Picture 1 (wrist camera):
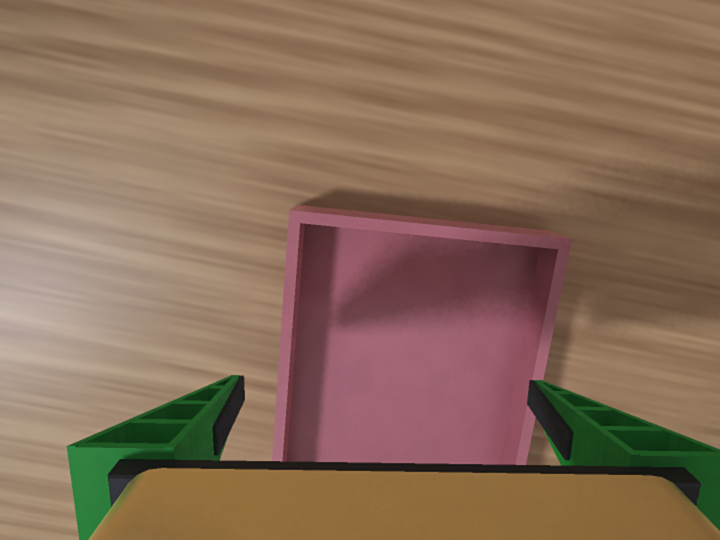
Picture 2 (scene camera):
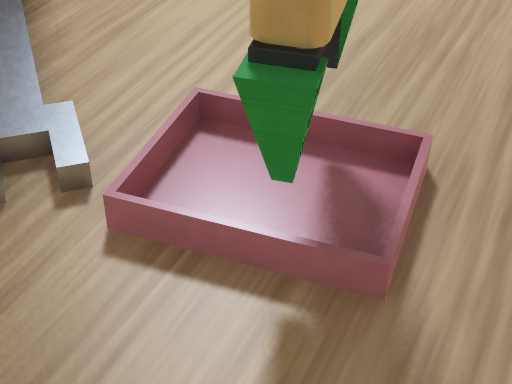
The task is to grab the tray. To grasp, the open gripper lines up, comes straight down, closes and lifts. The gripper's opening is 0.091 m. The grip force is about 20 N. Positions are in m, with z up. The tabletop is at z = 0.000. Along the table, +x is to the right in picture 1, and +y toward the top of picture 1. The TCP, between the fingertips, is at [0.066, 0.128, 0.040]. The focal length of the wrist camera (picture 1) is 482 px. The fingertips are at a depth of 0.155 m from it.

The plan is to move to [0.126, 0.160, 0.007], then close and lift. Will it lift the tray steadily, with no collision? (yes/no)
yes
